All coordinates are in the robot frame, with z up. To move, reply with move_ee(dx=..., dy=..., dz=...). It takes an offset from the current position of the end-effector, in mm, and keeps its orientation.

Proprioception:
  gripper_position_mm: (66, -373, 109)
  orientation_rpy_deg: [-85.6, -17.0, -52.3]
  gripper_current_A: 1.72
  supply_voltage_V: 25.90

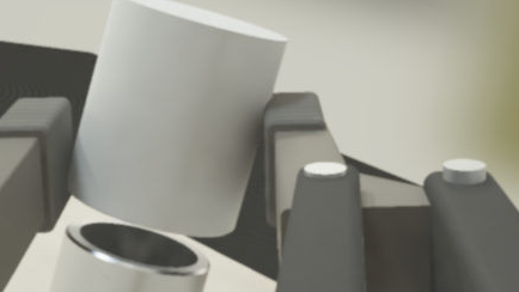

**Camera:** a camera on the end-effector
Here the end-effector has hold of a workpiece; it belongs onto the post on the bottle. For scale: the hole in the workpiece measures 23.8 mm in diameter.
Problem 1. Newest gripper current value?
1.72 A

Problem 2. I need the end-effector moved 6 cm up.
move_ee(dx=0, dy=0, dz=60)

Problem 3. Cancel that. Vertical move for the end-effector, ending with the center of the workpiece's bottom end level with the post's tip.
move_ee(dx=0, dy=0, dz=-6)
